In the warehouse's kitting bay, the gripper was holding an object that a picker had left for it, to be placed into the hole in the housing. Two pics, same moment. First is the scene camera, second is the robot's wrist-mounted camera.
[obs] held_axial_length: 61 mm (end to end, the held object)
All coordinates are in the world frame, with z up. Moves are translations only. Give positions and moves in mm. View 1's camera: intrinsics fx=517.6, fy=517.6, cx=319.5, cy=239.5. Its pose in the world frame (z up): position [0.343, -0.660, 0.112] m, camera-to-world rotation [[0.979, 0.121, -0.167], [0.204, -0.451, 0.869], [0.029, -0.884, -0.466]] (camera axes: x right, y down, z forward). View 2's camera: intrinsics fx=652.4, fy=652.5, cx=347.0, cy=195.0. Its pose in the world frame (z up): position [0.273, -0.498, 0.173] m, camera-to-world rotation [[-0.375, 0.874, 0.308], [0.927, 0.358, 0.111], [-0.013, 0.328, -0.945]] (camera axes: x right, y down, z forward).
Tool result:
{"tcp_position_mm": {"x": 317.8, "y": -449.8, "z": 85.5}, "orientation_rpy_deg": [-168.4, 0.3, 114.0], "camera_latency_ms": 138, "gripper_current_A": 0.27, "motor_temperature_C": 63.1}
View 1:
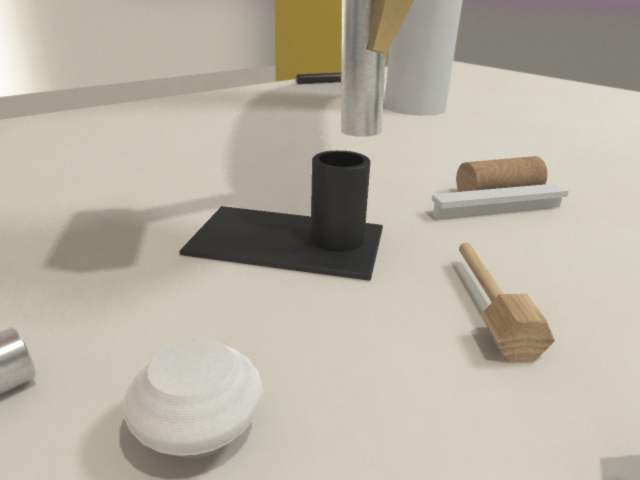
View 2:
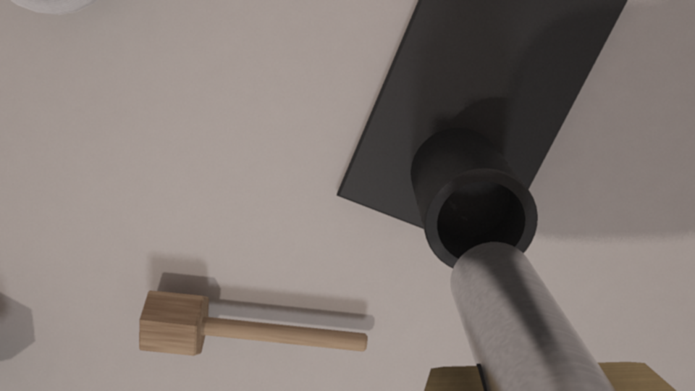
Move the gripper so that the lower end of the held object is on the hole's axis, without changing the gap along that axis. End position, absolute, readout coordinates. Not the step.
{"x": 310.6, "y": -453.4, "z": 85.5}
